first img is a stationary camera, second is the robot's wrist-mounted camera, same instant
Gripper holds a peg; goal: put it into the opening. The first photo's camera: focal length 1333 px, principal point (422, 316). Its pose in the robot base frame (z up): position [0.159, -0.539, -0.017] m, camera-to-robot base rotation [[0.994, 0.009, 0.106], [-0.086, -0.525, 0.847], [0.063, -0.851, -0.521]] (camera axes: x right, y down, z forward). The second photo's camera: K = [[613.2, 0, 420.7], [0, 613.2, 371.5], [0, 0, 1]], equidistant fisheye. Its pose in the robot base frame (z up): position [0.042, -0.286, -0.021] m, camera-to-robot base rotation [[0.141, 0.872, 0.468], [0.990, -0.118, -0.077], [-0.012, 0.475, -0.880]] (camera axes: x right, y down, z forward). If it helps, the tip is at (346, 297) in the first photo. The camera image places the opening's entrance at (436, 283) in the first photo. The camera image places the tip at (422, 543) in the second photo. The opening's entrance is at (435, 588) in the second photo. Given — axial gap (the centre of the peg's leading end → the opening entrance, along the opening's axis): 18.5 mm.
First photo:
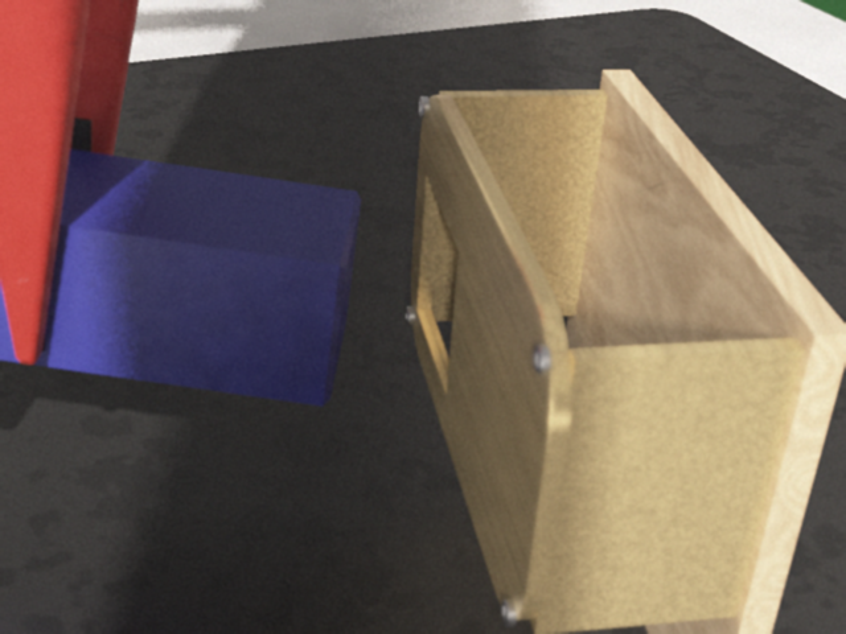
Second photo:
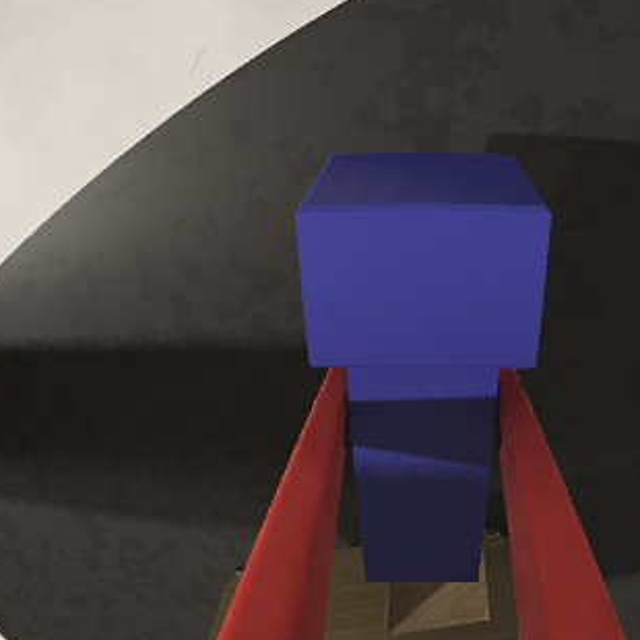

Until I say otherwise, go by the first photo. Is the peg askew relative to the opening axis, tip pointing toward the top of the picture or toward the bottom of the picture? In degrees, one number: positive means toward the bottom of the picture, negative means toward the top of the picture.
+11

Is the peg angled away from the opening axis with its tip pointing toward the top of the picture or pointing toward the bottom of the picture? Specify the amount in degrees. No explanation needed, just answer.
11° down

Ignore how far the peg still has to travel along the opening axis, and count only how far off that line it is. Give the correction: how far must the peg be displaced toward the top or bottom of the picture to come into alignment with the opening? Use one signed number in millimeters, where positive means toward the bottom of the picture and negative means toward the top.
-2 mm

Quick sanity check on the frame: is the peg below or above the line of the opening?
Below

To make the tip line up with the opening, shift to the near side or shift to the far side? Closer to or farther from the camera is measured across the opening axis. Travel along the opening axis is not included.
Near side

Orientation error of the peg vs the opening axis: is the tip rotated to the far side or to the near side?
Near side

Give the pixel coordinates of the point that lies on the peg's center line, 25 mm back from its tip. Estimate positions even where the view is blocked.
(224, 279)

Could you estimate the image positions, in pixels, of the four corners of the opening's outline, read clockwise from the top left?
(426, 175), (458, 251), (446, 395), (417, 310)

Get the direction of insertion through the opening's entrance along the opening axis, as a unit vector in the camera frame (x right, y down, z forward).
[0.98, -0.04, 0.19]

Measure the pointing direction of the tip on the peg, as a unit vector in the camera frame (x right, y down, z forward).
[0.99, 0.14, 0.02]

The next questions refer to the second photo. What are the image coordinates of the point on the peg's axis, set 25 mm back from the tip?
(422, 484)

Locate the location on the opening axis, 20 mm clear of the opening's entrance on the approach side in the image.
(420, 546)

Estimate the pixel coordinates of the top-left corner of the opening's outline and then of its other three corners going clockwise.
(388, 559), (482, 544), (489, 620), (383, 635)

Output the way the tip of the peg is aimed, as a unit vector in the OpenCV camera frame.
[0.00, 0.84, 0.54]

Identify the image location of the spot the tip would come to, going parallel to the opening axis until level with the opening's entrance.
(435, 582)

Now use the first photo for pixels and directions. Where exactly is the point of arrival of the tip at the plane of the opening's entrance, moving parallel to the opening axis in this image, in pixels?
(435, 293)
